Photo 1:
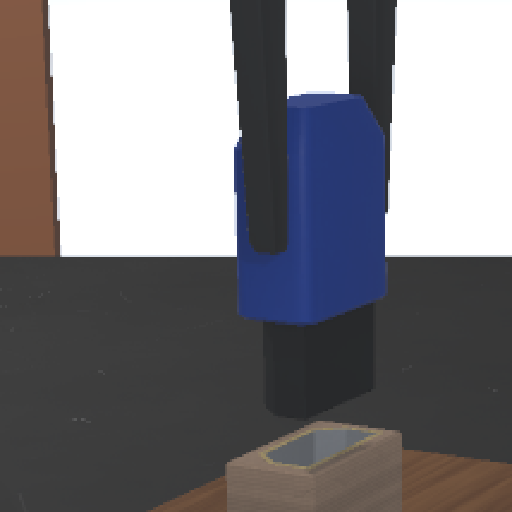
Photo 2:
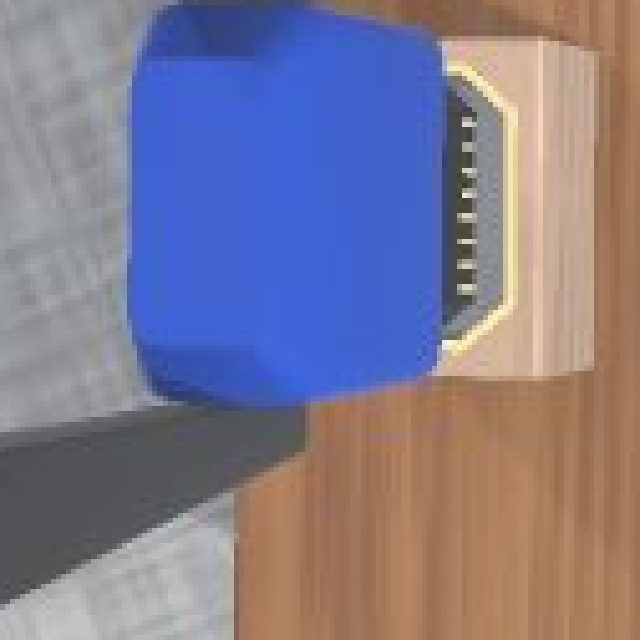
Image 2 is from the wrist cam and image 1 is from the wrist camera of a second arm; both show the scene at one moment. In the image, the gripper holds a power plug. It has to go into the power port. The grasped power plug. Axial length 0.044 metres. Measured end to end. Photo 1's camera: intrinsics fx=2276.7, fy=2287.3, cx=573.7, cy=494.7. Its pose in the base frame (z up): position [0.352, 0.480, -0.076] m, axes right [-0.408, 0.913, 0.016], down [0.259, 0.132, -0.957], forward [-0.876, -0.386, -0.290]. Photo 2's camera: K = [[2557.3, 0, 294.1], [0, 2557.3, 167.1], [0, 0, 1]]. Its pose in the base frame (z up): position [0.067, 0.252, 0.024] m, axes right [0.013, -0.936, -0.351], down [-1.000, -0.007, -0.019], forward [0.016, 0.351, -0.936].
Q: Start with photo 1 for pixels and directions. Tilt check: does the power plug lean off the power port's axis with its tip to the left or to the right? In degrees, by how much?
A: 0°
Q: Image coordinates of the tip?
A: (315, 401)
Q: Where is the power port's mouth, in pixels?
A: (316, 445)
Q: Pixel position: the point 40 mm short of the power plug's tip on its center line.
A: (310, 131)
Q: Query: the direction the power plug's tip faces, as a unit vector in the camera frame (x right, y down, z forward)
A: [-0.01, 0.96, 0.29]
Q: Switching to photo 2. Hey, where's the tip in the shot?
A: (420, 205)
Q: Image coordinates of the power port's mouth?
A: (449, 207)
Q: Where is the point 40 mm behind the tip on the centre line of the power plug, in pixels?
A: (223, 202)
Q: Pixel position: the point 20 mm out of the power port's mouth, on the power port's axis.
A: (366, 206)
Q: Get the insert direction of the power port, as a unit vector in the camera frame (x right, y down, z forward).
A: [0.35, 0.02, 0.94]
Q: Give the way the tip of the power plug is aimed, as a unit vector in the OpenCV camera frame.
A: [0.35, 0.02, 0.94]
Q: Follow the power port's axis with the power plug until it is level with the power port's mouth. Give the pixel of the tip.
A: (447, 205)
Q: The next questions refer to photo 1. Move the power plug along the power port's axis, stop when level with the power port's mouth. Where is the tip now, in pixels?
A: (316, 446)
